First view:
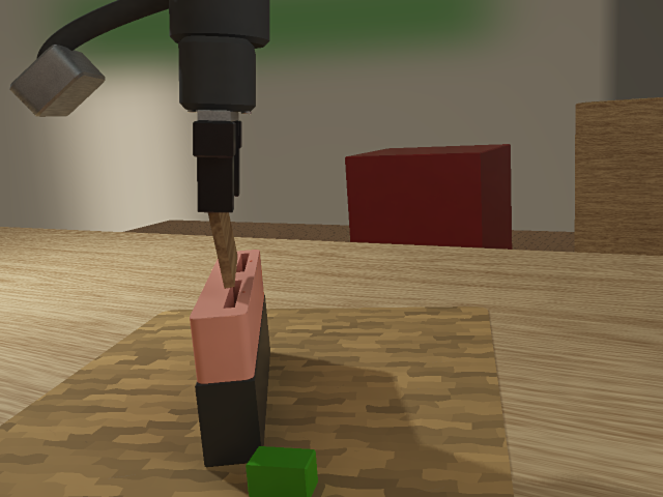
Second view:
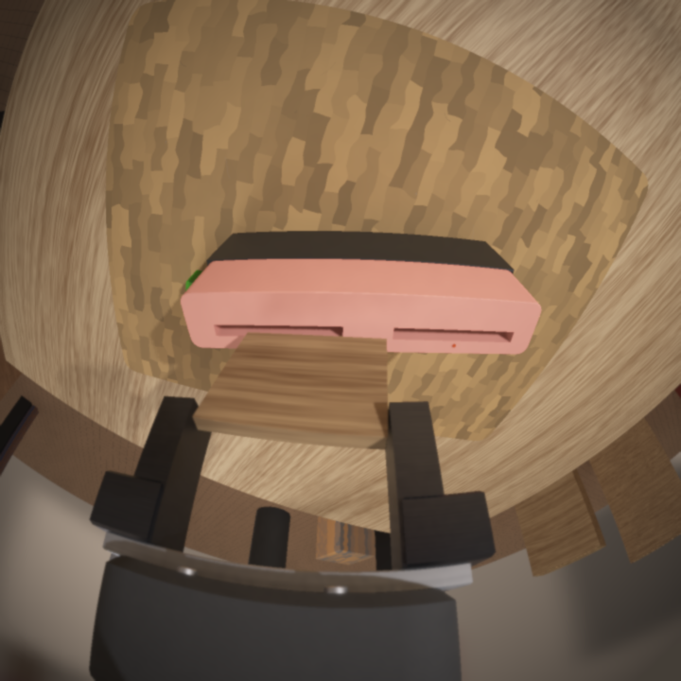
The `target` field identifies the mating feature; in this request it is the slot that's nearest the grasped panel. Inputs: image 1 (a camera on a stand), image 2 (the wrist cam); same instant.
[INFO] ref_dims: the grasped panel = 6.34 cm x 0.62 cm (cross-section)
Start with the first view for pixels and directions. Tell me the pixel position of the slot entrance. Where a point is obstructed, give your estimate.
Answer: (233, 293)

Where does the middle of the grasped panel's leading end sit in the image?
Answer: (231, 271)

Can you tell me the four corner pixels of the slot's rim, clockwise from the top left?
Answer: (232, 280), (242, 280), (234, 307), (223, 308)

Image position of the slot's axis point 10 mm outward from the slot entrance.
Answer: (231, 277)

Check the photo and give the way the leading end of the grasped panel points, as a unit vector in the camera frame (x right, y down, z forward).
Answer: [0.15, 0.94, 0.30]

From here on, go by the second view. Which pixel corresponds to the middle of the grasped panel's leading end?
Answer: (314, 340)

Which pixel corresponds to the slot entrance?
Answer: (276, 331)

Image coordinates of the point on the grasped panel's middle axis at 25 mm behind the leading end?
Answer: (303, 374)

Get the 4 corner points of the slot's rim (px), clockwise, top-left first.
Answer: (213, 324), (343, 326), (342, 338), (216, 335)

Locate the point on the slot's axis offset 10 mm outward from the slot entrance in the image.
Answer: (272, 343)

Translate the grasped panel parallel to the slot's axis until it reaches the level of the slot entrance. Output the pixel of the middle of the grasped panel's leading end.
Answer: (316, 328)

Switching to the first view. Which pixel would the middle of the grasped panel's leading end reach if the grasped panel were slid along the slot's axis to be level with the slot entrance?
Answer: (233, 285)

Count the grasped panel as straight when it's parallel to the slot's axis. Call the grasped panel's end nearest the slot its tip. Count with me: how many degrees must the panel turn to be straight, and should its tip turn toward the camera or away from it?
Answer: 5 degrees, toward the camera.

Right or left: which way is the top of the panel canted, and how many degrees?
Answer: Left, 6 degrees

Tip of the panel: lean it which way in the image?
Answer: Left

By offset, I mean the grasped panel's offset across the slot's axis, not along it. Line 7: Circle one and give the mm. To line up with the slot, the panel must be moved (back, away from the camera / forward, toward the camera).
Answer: Forward, toward the camera, 19.7 mm

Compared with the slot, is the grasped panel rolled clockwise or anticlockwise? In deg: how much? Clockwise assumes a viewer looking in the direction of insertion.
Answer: 2° anticlockwise
